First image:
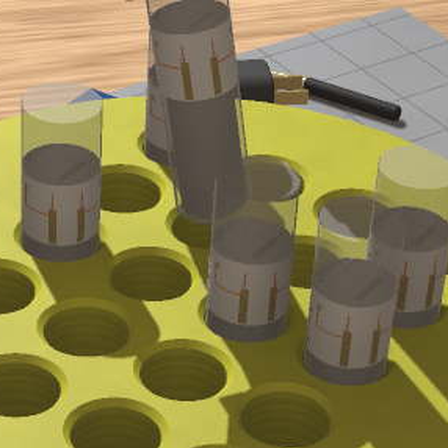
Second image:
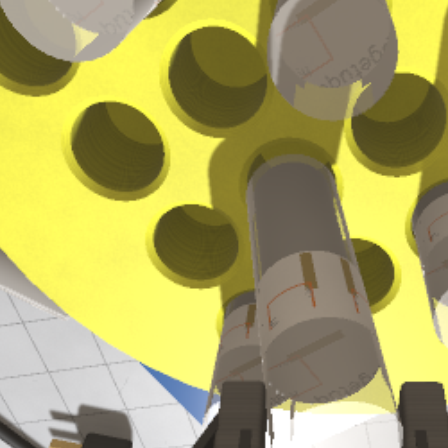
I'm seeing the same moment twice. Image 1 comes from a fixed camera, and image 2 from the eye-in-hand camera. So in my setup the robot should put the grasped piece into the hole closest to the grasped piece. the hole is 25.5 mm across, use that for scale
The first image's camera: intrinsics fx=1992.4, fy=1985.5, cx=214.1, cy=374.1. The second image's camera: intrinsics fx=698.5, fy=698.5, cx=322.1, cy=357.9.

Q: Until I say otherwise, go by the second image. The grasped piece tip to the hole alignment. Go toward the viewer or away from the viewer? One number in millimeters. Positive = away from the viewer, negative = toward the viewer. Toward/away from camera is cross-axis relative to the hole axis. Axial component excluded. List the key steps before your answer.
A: The second image: tip at [291, 193], hole at [291, 188]
The first image: tip at [214, 206], hole at [211, 223]
Let g be the gap along the axis, d the offset away from the second image's camera, and s the offset to the right in the second image
s ≈ 0.1 mm
In the second image it looks 1.2 mm out along the axis: 0.4 g + 0.92 d = 1.2
In the first image it looks 5.7 mm out along the axis: 0.83 g + 0.52 d - 0.2 s = 5.7
Solving: g = 8.3 mm, d = -2.3 mm
Answer: +2.3

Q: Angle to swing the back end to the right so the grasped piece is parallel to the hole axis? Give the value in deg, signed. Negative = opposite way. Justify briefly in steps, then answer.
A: Tip at [291, 193]
50 mm back along its center line: [313, 313]
If it were straight, that would be at [281, 291]
The difference has a component of 34.0 px to the right
At about 4.62 px/mm, that's 34.0 / 4.62 = 7.4 mm
Its back end leans asin(7.4 / 50) = 9° that way, so its tip points to the left
Answer: -9

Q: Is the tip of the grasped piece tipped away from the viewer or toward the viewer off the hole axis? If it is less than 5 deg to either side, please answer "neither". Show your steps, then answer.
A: If it were straight, the grasped piece would be seen about 24° from end-on
It's seen about 31° from end-on
Its back end leans 31 - 24 = 7° away from the viewer, so its tip points toward the viewer
Answer: toward
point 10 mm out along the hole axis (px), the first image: [213, 197]
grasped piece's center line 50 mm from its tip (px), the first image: [195, 63]
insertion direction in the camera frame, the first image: [-0.06, 0.79, 0.61]
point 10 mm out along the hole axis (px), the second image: [289, 204]
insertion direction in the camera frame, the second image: [0.01, -0.61, 0.80]
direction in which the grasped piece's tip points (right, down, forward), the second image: [-0.13, -0.69, 0.71]
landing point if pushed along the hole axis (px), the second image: [292, 181]
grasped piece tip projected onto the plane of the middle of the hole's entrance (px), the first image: [213, 227]
